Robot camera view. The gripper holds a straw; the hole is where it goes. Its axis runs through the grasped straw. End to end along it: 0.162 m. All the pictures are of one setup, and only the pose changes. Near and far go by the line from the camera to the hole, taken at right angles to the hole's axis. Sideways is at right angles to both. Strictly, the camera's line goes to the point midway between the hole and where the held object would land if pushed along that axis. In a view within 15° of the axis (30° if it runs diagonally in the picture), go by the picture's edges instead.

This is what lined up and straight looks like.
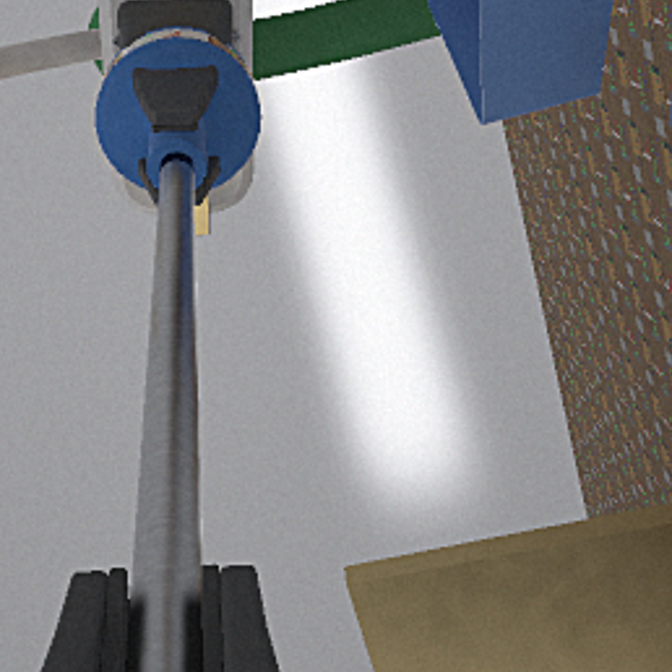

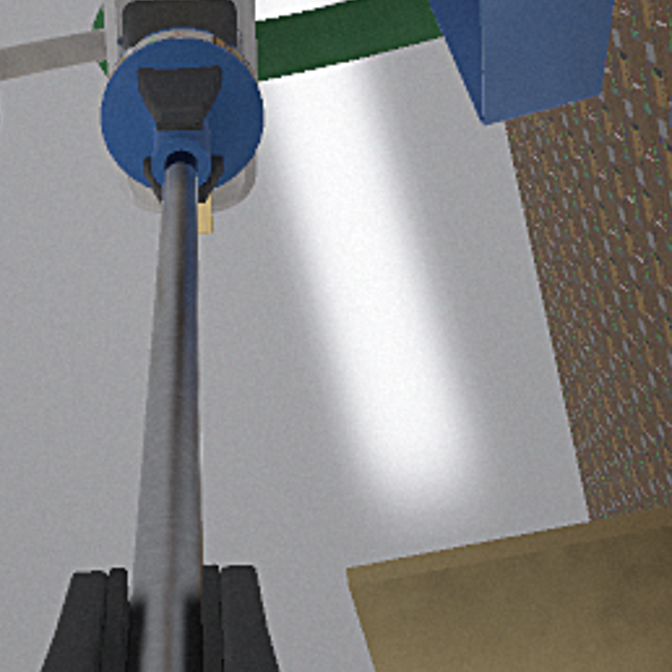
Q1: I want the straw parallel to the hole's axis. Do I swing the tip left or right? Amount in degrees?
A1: 0°

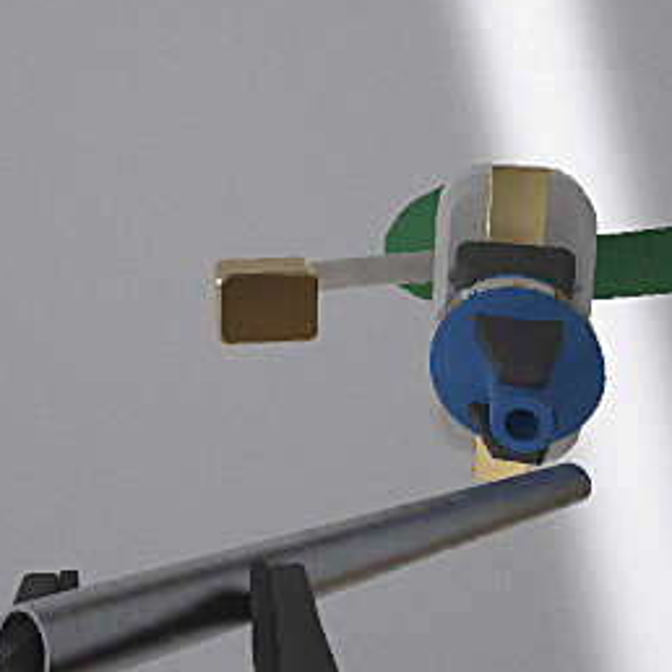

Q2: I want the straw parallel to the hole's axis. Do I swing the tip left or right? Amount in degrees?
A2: left, 21°

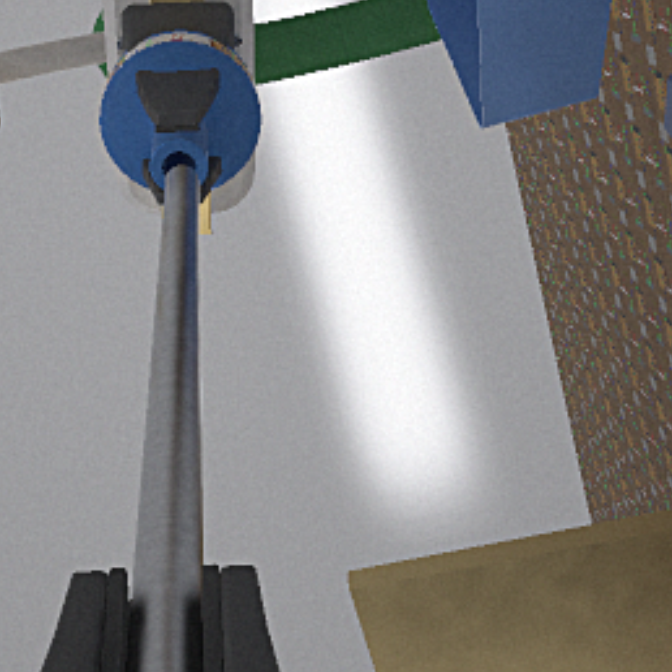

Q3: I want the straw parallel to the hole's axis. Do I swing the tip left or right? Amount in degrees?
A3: 0°

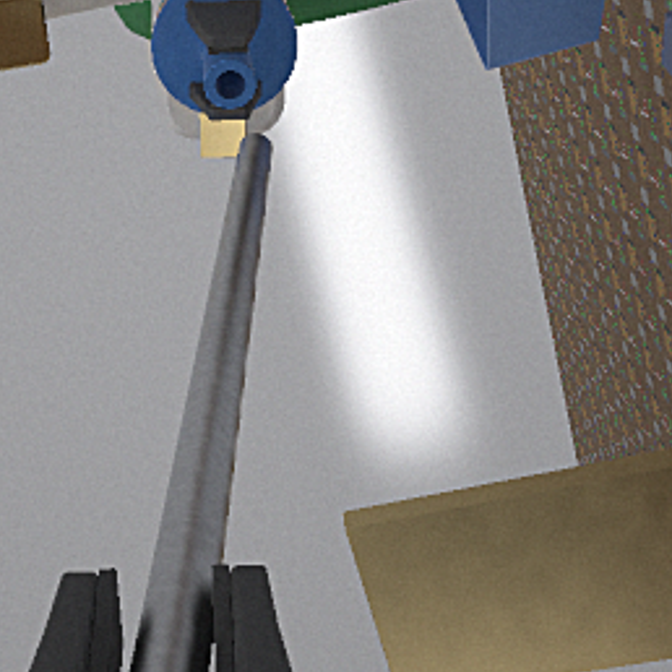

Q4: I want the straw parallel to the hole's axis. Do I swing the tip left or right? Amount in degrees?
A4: left, 9°

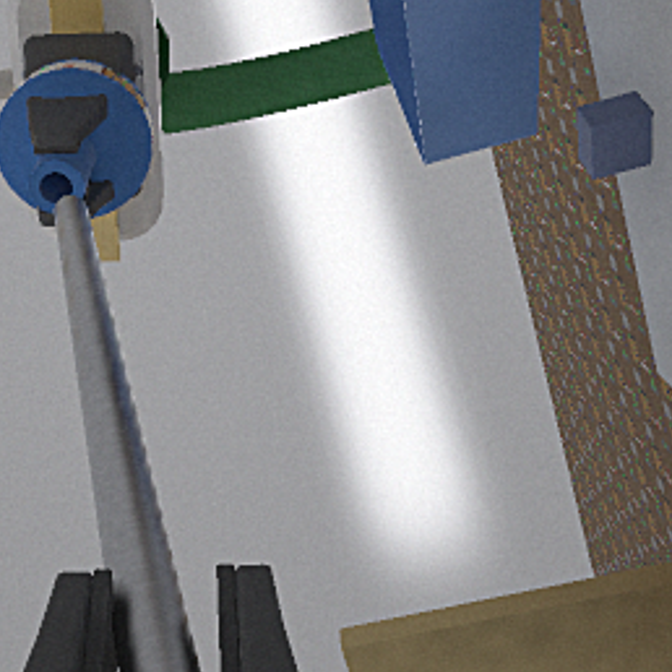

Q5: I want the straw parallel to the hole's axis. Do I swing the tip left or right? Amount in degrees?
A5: right, 11°

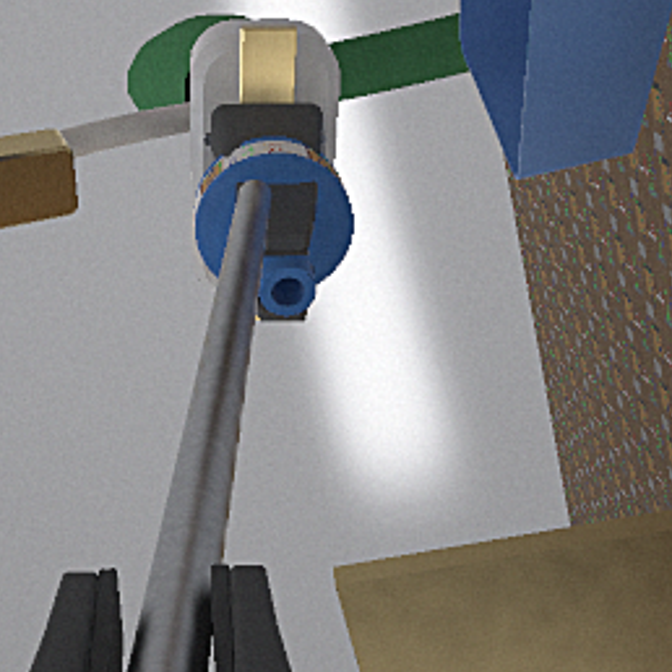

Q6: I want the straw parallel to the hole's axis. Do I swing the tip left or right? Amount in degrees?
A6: left, 8°
